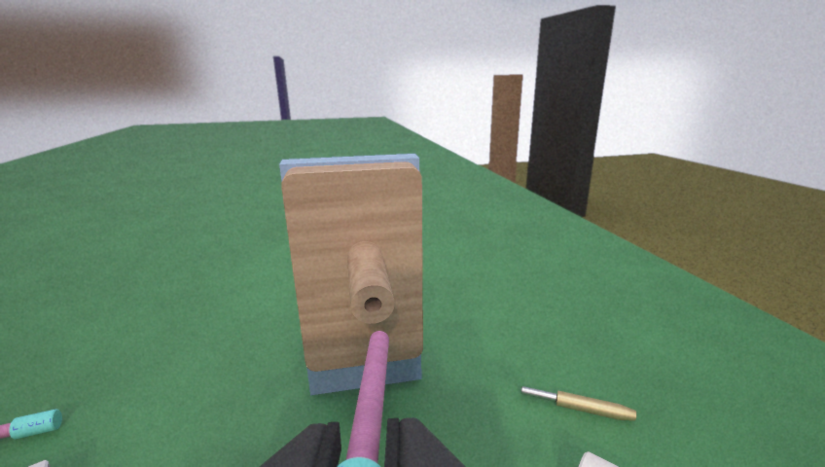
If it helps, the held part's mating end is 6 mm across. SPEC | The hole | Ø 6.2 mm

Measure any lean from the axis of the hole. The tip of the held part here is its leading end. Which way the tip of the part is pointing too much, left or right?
It points too much to the right.
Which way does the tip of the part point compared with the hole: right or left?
Right
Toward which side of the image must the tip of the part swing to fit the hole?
Left
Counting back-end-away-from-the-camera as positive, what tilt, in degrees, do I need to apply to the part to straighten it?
12 degrees
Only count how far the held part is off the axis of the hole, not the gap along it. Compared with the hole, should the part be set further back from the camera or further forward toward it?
Further forward
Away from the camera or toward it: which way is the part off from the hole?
away
